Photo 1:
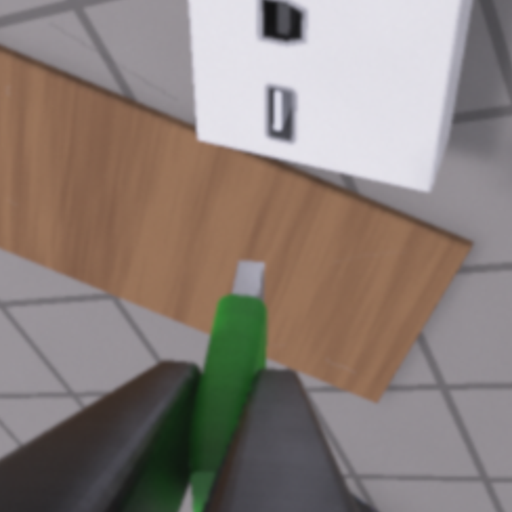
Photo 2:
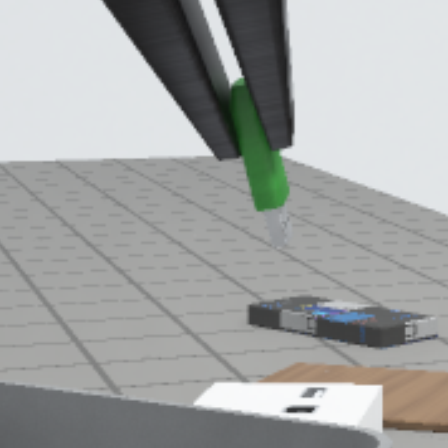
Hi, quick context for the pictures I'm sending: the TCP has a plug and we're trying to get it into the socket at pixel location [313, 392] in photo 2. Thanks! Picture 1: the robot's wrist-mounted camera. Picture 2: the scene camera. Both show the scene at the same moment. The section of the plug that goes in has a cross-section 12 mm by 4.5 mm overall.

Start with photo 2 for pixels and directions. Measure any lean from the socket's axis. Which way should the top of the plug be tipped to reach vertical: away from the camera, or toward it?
away
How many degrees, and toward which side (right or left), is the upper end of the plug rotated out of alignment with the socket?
13° to the left
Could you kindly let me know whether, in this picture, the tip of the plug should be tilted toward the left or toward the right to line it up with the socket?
The tip should be tilted toward the left.
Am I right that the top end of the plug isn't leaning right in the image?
Yes
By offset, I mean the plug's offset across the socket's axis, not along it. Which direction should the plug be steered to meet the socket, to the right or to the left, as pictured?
It should be steered to the right.
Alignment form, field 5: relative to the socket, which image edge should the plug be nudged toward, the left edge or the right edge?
Right edge
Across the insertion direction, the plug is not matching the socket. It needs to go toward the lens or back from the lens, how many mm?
Toward the lens, 2 mm.
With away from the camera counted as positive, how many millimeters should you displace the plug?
-2 mm
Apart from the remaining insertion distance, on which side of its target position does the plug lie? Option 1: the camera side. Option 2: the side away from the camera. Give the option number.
2
